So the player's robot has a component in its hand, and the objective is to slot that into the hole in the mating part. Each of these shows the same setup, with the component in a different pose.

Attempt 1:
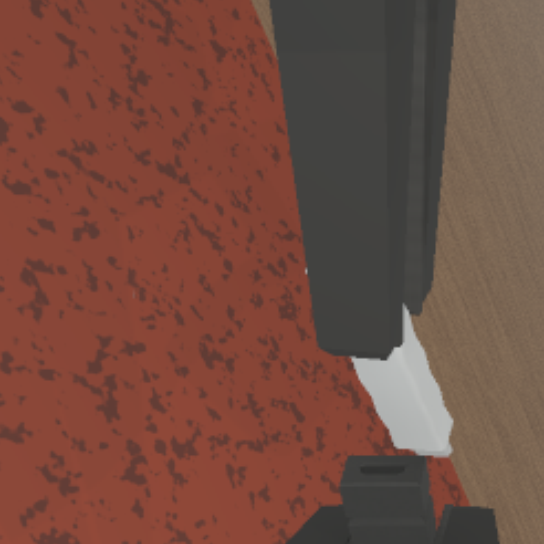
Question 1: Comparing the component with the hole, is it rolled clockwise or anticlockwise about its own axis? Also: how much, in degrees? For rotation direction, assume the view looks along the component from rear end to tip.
Clockwise, 10 deg
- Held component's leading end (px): (433, 453)
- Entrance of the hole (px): (382, 468)
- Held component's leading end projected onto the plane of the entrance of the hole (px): (434, 461)

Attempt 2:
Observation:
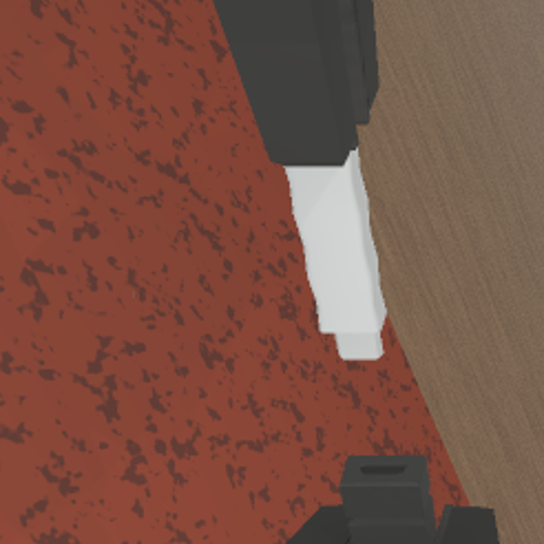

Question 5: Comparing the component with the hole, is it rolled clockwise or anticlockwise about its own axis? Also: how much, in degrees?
0 deg

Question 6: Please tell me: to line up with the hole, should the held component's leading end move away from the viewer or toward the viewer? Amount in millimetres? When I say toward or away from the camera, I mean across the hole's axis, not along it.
0 mm
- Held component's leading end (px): (360, 356)
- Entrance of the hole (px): (382, 468)
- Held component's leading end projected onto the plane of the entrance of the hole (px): (382, 468)
